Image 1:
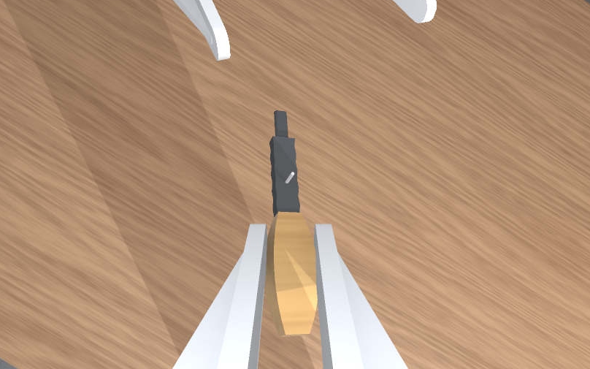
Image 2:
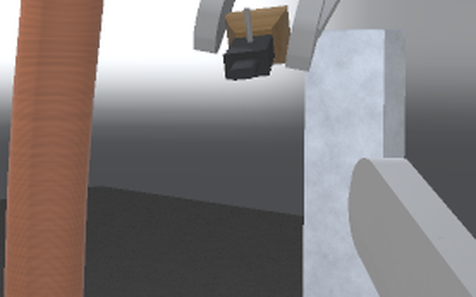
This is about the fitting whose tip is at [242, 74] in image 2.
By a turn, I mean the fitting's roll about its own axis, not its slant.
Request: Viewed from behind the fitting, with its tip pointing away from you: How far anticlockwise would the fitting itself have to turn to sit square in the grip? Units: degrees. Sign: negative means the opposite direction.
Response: 17
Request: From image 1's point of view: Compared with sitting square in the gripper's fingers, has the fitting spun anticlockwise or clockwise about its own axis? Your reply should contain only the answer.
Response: Clockwise
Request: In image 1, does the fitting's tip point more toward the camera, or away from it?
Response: Away
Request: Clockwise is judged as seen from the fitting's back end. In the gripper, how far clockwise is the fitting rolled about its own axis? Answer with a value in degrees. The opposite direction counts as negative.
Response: 17
